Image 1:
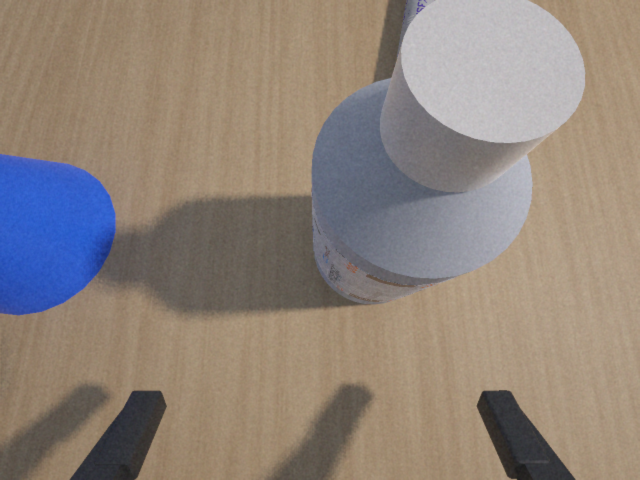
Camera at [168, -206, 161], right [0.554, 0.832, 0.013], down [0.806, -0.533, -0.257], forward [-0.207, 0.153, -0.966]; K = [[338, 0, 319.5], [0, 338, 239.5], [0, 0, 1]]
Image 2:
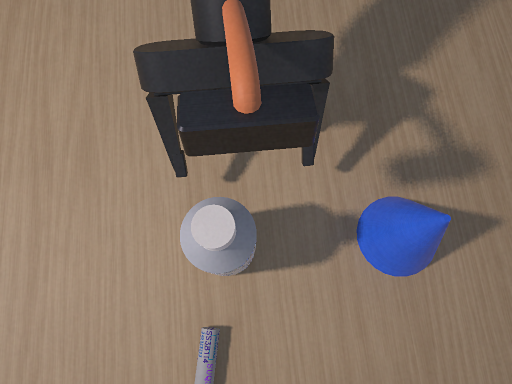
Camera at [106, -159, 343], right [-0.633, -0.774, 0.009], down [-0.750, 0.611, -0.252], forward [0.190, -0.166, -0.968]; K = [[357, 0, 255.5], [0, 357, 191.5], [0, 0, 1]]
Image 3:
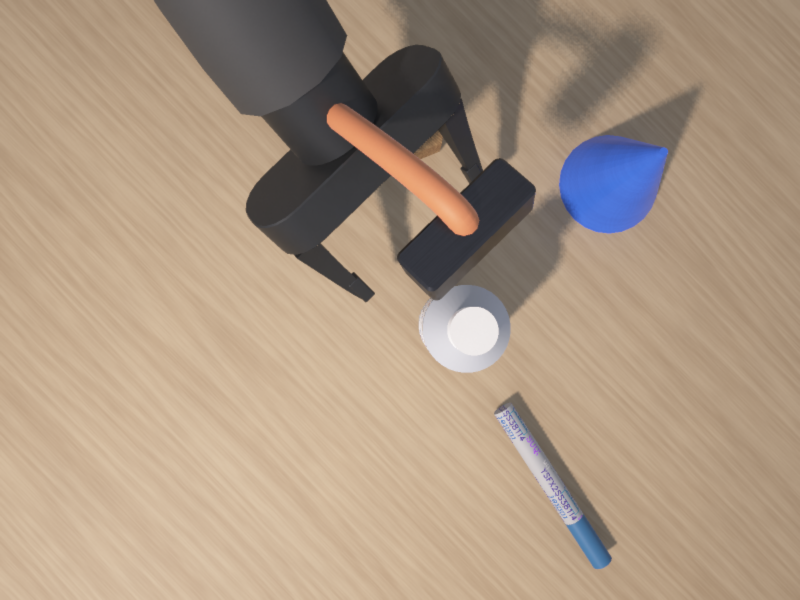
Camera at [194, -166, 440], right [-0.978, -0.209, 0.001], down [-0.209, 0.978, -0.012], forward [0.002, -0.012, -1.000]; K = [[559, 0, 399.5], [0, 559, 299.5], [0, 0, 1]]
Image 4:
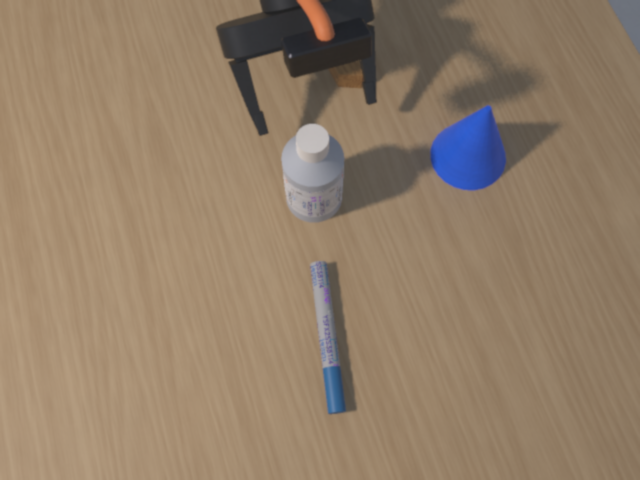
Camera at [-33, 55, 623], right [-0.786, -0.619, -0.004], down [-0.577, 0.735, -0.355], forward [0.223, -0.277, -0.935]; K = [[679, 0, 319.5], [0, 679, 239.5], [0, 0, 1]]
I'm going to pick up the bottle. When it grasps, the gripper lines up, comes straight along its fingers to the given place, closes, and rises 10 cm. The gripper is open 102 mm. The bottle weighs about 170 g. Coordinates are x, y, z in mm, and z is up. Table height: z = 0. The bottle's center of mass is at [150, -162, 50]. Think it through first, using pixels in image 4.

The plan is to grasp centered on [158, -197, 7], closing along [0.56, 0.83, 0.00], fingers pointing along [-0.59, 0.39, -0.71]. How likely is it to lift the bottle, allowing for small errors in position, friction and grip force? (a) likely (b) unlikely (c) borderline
Open fingertips: [280, 178] and [376, 150]
Their height above the table: 7 mm
Way in: clear.
The fingers overlap it by 4 mm from their tips.
They only catch its edge, so the first finger pushes it aside.
Answer: b
